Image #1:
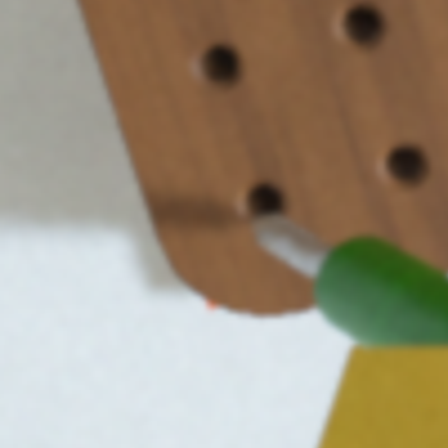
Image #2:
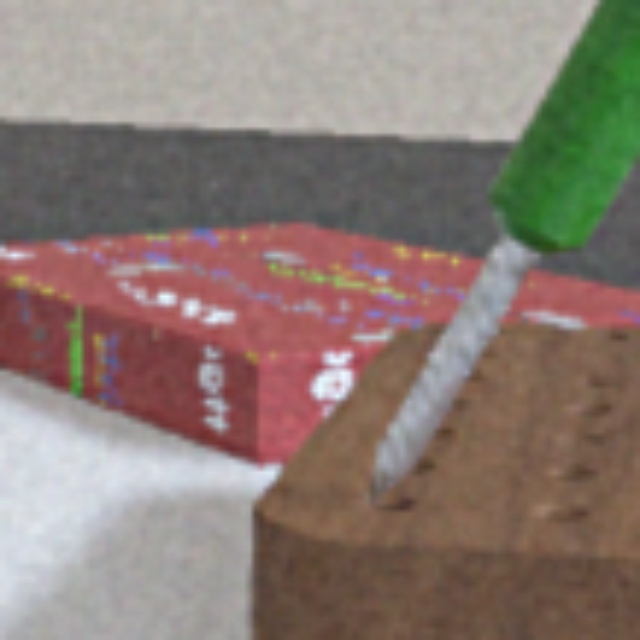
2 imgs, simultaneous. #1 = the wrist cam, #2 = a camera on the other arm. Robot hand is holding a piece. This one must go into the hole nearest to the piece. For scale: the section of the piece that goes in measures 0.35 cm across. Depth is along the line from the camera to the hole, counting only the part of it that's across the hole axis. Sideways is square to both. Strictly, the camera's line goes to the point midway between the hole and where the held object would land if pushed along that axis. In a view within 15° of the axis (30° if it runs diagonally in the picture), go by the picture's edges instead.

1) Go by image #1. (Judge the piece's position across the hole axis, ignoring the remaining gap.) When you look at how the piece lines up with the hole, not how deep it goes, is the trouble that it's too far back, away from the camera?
Yes

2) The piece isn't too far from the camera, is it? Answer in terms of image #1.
Yes, it is.

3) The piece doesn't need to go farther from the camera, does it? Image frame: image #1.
No, it doesn't.

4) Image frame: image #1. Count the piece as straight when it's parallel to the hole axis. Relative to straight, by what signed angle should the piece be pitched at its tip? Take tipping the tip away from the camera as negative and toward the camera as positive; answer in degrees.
+18.2°

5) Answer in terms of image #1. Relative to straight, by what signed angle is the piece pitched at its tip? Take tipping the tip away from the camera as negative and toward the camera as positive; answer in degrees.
-18.2°

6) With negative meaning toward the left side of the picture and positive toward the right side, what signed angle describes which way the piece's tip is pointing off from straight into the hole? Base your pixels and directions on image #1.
-22.7°
